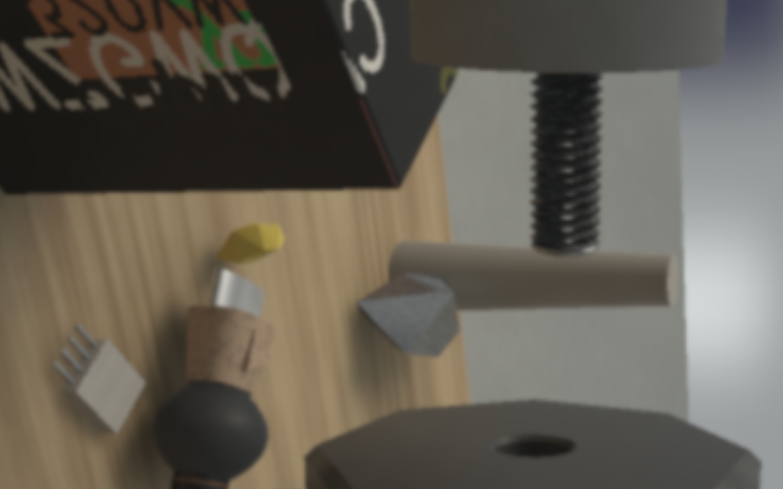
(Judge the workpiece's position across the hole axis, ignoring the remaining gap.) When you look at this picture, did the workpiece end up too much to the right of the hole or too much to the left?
right
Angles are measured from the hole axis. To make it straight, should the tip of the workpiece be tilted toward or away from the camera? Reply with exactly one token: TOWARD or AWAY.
TOWARD
